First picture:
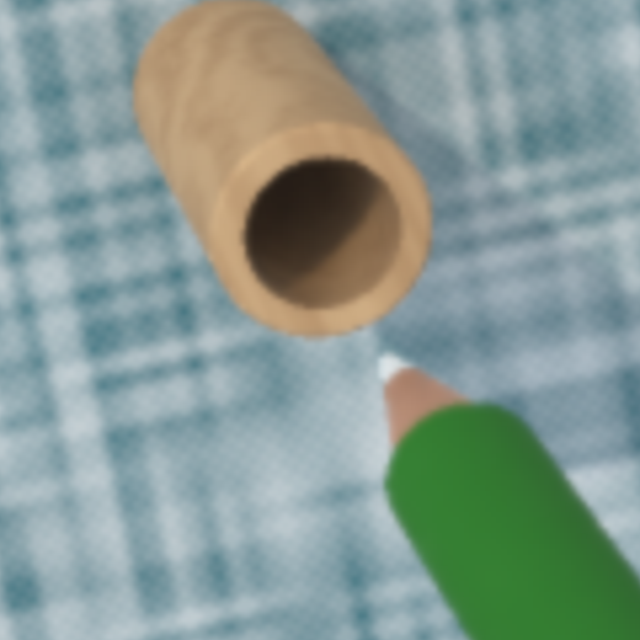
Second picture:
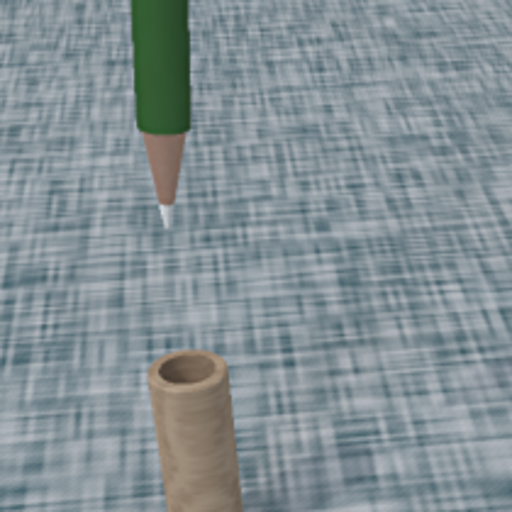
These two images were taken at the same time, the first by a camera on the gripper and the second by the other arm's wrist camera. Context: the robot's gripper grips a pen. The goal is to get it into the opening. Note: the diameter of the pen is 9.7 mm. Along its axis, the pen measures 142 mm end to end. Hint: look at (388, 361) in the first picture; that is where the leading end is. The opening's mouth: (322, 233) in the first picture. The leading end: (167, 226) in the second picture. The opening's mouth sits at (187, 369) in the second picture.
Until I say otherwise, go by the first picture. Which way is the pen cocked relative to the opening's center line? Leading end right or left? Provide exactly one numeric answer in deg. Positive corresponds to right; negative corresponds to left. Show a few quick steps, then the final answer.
Leading end at (388, 361)
30 mm back along its center line: (517, 554)
If it were straight, that would be at (490, 518)
The difference has a component of 29.9 px right
At about 17.59 px/mm, that's 29.9 / 17.59 = 1.7 mm
Its rear end leans asin(1.7 / 30) = 3° that way, so its leading end points left
Answer: -3
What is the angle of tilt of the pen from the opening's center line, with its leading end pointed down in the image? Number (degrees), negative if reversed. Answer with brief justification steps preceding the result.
Leading end at (388, 361)
30 mm back along its center line: (517, 554)
If it were straight, that would be at (490, 518)
The difference has a component of 36.8 px down in the image
At about 16.59 px/mm, that's 36.8 / 16.59 = 2.2 mm
Its rear end leans asin(2.2 / 30) = 4° that way, so its leading end points up in the image
Answer: -4
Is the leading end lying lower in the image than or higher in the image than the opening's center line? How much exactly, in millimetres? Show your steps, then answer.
Leading end at (388, 361), opening at (322, 233)
Gap along the axis ≈ 31.1 mm
Pushed straight in, it lands at (305, 232)
Its miss has a component of 0.2 px up in the image
Scale that way ≈ 13.39 px/mm
Offset = 0.2 / 13.39 = 0.0 mm
Answer: 0.0 mm
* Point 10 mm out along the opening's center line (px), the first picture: (348, 271)
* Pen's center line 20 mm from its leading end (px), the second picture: (163, 118)
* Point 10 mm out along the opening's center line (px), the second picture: (181, 324)
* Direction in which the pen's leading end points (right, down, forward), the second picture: [-0.06, 0.81, 0.58]
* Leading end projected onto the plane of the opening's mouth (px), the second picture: (186, 372)
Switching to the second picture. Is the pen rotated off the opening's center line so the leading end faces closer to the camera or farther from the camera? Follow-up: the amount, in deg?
2° closer
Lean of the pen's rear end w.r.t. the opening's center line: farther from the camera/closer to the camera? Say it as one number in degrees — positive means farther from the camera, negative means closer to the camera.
2
